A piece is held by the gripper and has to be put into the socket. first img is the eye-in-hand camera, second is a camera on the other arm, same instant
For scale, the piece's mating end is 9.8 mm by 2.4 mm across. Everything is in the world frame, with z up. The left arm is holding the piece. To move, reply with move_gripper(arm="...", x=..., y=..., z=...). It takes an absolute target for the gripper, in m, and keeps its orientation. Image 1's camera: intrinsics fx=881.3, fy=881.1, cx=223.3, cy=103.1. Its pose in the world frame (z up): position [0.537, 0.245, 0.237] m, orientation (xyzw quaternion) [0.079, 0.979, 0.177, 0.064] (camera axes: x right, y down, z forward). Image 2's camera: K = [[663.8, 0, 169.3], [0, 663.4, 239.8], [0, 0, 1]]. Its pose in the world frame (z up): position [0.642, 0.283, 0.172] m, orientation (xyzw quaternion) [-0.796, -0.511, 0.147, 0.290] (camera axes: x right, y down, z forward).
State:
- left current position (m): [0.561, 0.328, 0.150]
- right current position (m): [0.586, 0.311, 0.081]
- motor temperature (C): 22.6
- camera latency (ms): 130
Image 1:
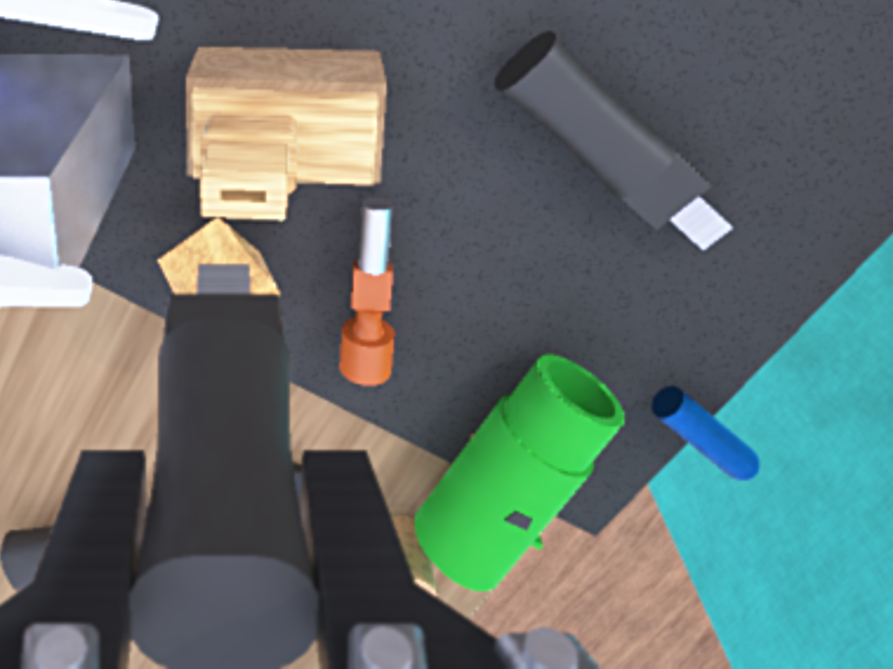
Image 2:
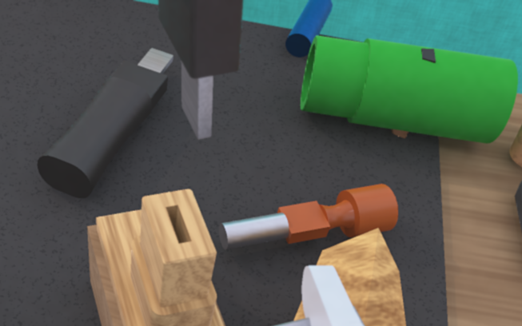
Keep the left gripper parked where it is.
move_gripper(arm="left", x=0.561, y=0.328, z=0.150)
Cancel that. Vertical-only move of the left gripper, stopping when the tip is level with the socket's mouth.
move_gripper(arm="left", x=0.561, y=0.328, z=0.120)
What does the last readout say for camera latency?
130 ms
